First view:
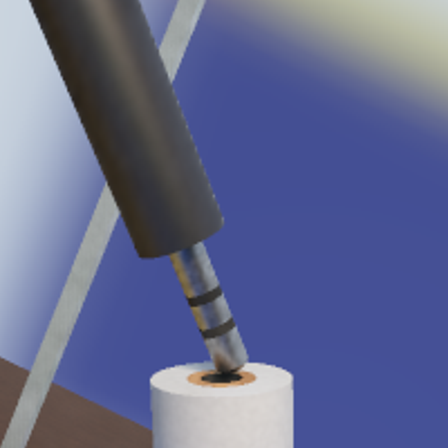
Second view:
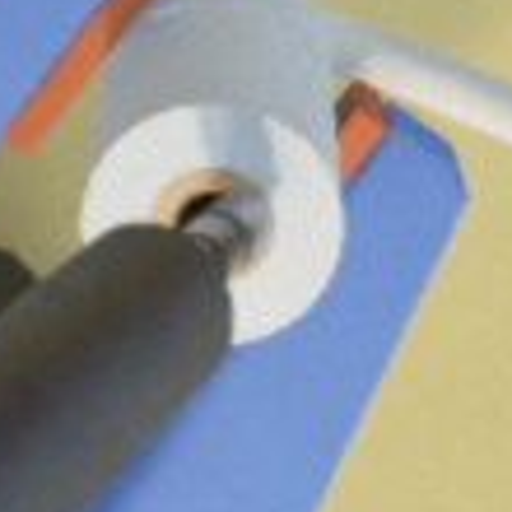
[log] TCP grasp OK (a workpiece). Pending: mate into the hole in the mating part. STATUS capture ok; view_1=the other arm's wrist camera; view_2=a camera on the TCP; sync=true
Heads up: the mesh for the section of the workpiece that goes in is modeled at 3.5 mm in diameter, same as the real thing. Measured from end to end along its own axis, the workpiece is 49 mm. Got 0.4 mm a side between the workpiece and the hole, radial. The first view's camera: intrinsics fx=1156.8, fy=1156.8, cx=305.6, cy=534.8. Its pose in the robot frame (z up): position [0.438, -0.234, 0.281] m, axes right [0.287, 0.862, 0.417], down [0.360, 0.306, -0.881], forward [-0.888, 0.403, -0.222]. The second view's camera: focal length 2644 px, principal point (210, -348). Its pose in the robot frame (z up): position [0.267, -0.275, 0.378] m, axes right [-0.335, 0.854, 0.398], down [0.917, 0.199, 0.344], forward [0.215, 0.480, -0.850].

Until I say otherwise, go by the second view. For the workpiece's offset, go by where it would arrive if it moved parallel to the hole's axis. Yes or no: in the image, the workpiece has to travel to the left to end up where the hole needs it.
Yes
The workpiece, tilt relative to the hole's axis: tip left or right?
Right
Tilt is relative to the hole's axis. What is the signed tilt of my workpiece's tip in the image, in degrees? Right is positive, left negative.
20.3°
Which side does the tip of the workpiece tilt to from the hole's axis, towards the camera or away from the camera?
Away
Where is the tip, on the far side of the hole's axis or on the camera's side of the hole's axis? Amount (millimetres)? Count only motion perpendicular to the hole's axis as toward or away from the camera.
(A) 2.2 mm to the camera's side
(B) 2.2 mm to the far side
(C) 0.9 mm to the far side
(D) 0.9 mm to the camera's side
D
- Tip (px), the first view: (233, 367)
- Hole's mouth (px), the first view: (221, 378)
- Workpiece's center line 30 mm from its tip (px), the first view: (112, 70)
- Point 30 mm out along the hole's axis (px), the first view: (212, 53)
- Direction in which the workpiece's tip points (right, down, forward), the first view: [0.33, 0.81, 0.48]
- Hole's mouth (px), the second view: (212, 226)
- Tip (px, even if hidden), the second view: (249, 216)
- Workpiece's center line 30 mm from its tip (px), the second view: (12, 436)
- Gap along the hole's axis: 0.6 mm
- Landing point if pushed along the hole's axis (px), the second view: (249, 211)
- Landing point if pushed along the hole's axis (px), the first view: (234, 373)
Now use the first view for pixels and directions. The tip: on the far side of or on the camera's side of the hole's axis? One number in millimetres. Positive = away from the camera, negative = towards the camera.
+1.8
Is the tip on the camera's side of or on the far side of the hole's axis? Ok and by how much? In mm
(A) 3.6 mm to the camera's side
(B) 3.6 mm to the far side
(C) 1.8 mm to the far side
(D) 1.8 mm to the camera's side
C
